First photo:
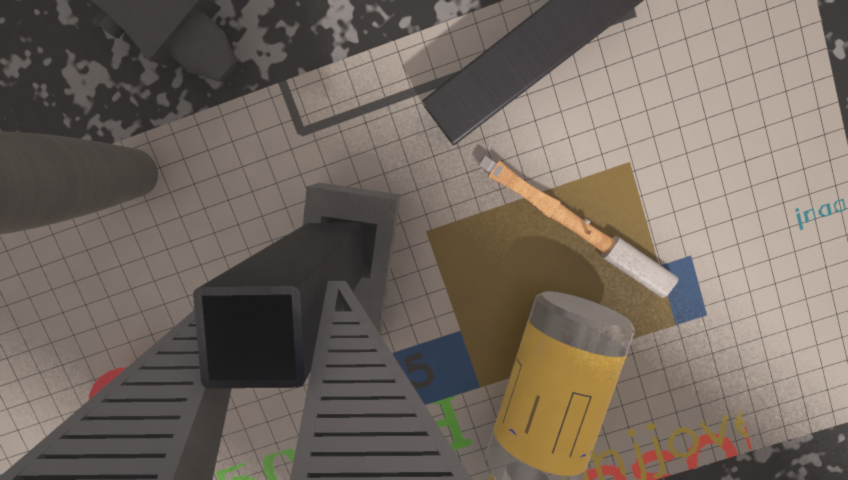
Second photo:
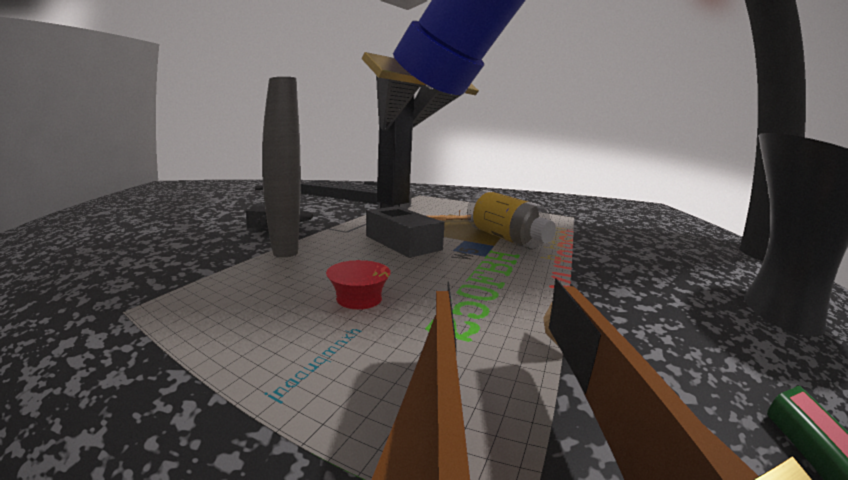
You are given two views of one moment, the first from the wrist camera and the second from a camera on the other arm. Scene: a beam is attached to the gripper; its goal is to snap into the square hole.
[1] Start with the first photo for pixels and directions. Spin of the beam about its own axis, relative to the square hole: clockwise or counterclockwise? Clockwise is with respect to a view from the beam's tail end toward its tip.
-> counterclockwise
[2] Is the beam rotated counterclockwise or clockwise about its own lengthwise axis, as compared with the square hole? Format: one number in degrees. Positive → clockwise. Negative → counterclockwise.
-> -9
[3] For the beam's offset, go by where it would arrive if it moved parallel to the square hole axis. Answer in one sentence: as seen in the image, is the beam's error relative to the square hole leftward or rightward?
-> Its error is leftward.
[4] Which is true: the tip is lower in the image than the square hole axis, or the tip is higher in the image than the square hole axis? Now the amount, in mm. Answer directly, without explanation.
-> 0.5 mm higher
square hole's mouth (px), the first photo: (345, 247)
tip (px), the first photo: (333, 250)
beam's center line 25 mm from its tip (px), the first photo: (319, 266)
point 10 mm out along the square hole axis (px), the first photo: (341, 252)
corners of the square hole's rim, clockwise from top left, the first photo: (321, 215), (377, 224), (370, 278), (314, 270)
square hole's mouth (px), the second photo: (395, 212)
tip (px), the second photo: (393, 202)
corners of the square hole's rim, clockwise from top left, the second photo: (378, 211), (398, 208), (413, 213), (392, 216)
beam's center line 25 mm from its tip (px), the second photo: (394, 171)
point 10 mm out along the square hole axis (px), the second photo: (396, 200)
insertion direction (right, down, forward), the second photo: [-0.05, 0.96, 0.29]
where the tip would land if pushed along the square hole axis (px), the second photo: (392, 213)
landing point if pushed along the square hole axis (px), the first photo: (338, 246)
